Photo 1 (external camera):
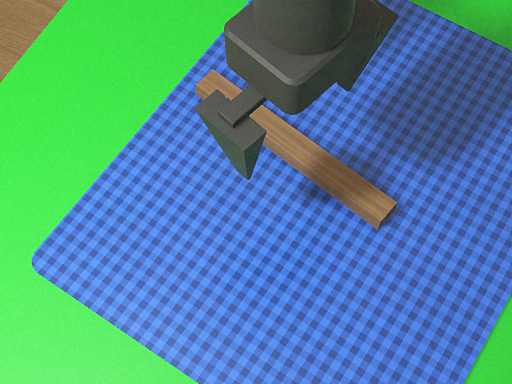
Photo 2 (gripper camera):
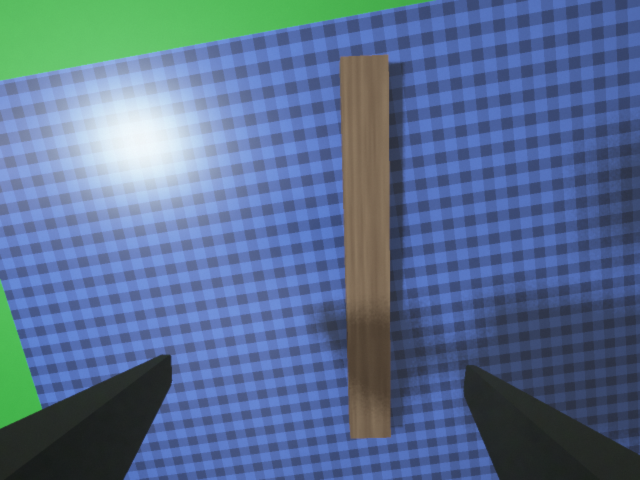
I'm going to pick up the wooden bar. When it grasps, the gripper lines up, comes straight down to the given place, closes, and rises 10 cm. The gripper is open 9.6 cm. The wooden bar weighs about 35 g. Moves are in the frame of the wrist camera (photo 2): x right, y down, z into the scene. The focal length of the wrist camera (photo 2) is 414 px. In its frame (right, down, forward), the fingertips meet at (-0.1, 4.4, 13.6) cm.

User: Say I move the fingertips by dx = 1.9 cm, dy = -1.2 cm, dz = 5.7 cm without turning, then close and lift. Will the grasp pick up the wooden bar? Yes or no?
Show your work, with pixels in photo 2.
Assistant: Open fingertips: (256, 305) and (463, 313)
Their height above the table: 2.4 cm
Way in: clear.
Between the pads: nothing. They close 0.9 cm short of it.
Answer: No

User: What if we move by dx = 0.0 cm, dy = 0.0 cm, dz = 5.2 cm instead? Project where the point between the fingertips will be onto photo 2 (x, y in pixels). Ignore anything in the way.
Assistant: (318, 336)

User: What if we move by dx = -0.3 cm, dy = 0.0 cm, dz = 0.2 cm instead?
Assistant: (309, 371)

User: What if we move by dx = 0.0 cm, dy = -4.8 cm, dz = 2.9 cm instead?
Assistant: (318, 230)

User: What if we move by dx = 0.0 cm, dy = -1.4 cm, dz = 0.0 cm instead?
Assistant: (317, 330)
